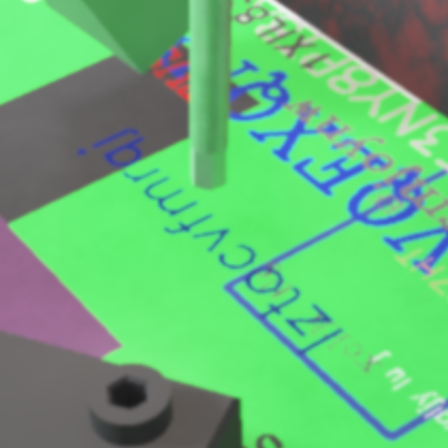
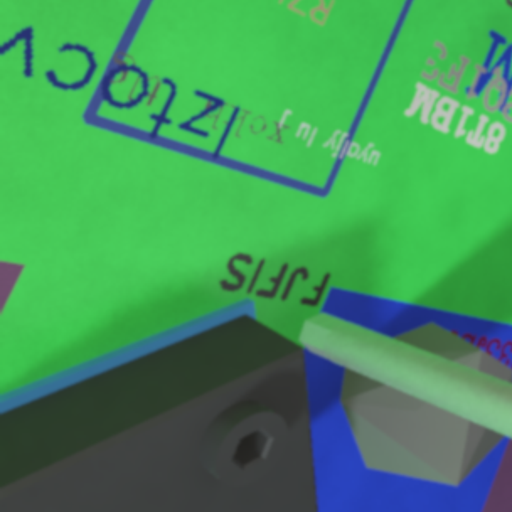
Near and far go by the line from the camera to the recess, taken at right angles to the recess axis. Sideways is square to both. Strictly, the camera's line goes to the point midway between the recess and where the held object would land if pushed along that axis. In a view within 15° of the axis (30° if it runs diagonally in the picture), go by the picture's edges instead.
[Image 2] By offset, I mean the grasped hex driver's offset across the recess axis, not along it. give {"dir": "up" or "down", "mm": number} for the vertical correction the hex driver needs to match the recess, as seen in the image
{"dir": "down", "mm": 28.3}
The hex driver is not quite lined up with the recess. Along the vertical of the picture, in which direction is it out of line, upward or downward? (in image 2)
Upward
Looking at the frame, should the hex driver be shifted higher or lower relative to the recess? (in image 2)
Lower
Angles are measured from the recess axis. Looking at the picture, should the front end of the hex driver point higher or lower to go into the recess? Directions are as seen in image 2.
higher
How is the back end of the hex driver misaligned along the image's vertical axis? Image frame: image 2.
Tilted up
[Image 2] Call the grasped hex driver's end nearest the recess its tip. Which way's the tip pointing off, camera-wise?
Away from the camera.
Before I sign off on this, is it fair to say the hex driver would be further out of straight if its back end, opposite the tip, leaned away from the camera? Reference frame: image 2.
No
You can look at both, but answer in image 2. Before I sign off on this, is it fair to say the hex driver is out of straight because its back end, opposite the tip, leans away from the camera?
No
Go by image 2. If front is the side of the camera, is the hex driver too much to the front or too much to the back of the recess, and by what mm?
Too much to the front, 32.4 mm.
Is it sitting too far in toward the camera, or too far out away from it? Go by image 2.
Too far in toward the camera
